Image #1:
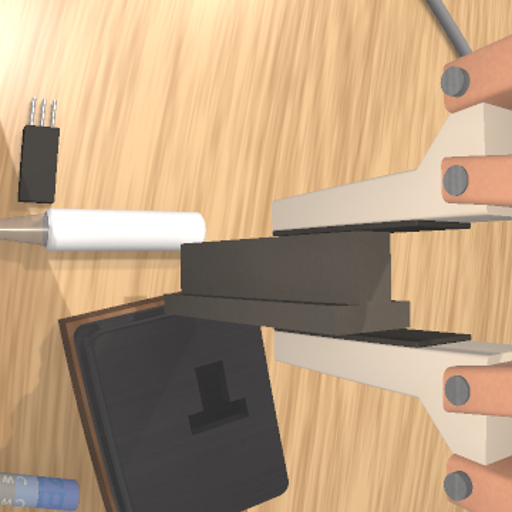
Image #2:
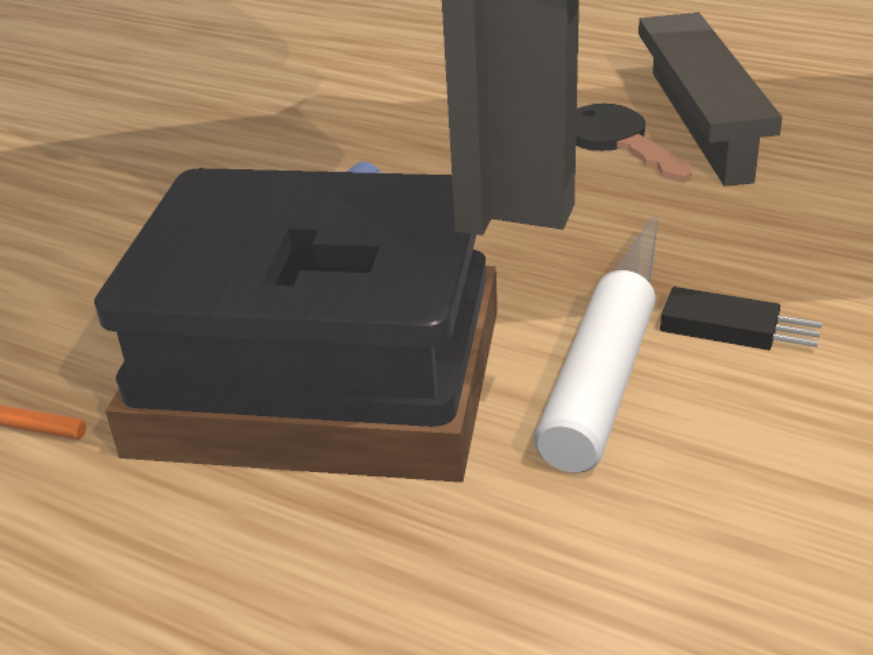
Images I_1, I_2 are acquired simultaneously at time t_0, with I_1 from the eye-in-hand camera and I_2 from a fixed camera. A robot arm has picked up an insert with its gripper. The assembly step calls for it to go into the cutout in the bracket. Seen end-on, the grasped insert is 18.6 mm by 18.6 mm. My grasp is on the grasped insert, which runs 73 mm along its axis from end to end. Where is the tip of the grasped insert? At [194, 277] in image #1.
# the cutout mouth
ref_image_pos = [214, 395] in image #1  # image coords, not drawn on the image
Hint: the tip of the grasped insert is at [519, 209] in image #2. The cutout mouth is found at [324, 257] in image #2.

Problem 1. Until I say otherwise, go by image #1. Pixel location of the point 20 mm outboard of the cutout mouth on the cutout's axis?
[245, 408]
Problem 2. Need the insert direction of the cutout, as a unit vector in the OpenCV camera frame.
[-0.62, -0.03, 0.79]
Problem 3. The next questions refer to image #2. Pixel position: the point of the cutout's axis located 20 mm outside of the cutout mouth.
[311, 164]
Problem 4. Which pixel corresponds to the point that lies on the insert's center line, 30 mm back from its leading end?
[517, 60]
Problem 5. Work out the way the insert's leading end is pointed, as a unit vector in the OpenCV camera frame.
[0.06, 0.76, 0.65]
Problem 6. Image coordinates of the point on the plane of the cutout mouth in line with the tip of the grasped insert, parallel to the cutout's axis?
[520, 254]
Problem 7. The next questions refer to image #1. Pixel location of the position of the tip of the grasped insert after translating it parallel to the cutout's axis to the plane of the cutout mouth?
[180, 276]
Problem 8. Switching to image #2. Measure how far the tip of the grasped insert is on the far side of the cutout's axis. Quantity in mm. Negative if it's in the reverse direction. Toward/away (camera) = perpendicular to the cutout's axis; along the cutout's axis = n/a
-4.1
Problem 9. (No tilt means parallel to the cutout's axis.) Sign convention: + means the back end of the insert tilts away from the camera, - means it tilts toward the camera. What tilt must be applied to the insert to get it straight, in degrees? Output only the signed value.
+4
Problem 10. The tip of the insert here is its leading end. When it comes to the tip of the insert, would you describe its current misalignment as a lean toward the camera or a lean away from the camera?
Away
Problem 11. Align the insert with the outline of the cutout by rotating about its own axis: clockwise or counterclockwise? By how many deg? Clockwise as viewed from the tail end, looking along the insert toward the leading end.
Counterclockwise, 10 degrees
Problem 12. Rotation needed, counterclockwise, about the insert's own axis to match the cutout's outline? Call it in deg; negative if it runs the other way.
+10
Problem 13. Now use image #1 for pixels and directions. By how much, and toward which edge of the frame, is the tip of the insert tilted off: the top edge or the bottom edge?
2° toward the bottom edge
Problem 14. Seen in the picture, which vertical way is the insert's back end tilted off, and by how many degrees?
Up, 2°
